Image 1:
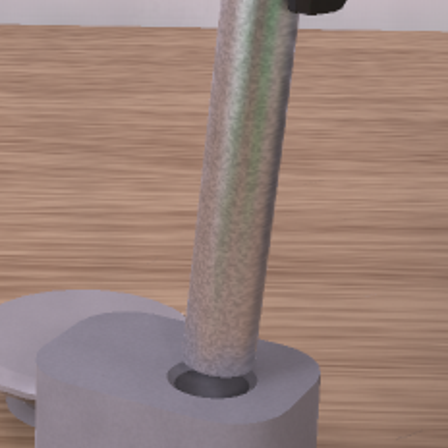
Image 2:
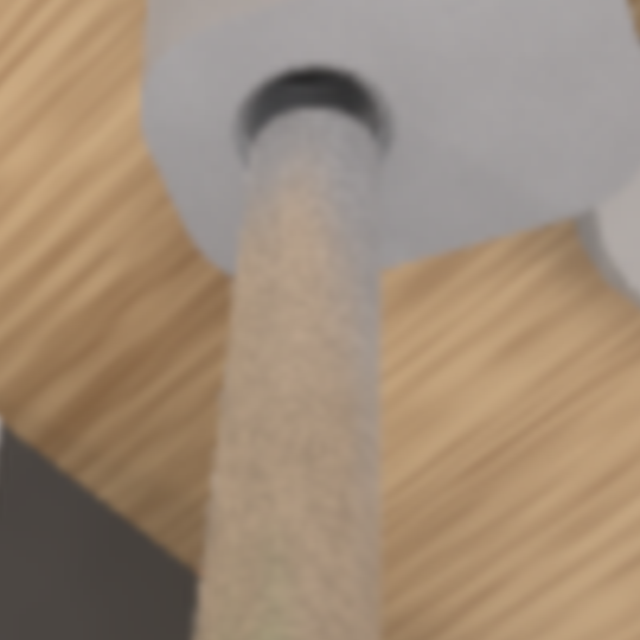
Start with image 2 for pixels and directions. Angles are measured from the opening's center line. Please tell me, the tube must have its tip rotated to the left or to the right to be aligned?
To the left.
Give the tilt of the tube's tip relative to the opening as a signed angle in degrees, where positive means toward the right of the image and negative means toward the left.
+5°
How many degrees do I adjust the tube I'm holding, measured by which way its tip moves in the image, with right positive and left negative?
-5°
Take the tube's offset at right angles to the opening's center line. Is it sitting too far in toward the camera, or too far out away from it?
Too far out away from it
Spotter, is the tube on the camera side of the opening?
No
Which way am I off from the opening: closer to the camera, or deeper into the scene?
Deeper into the scene.
